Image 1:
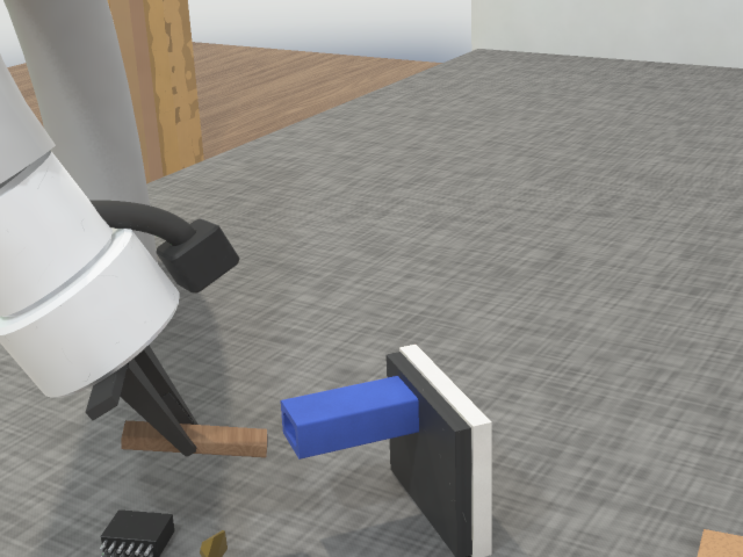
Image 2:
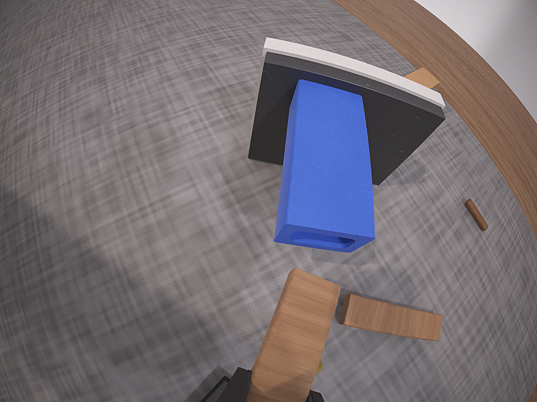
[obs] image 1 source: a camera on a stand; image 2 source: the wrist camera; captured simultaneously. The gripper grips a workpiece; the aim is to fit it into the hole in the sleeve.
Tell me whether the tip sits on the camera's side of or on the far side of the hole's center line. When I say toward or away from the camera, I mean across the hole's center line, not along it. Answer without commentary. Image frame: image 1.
Far side

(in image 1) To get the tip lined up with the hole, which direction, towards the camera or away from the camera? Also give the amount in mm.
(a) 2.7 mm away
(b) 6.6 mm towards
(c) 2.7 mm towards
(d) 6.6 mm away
c

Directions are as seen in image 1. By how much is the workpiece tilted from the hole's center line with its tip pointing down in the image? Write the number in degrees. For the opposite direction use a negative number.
+16

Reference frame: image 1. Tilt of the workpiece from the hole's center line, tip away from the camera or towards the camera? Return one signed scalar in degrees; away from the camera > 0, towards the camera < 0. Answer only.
-8

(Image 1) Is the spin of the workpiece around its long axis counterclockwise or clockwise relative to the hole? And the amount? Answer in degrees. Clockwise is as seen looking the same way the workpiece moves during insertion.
1° clockwise
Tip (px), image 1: (266, 443)
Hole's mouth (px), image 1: (289, 429)
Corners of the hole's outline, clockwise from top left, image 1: (283, 409), (295, 429), (296, 449), (284, 429)
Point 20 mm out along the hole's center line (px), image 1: (253, 437)
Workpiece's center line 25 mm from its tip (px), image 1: (218, 440)
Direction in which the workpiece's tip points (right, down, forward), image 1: [0.99, 0.08, 0.13]
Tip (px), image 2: (314, 280)
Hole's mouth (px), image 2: (322, 240)
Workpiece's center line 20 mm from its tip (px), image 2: (297, 334)
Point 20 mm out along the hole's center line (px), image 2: (318, 298)
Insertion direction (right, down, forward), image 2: [0.12, -0.90, 0.42]
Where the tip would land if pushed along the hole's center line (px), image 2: (317, 244)
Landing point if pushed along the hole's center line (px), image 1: (290, 438)

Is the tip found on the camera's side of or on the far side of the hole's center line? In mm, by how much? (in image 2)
5.0 mm to the far side

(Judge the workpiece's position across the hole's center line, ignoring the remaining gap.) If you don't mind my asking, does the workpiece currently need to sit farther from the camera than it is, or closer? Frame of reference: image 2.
closer
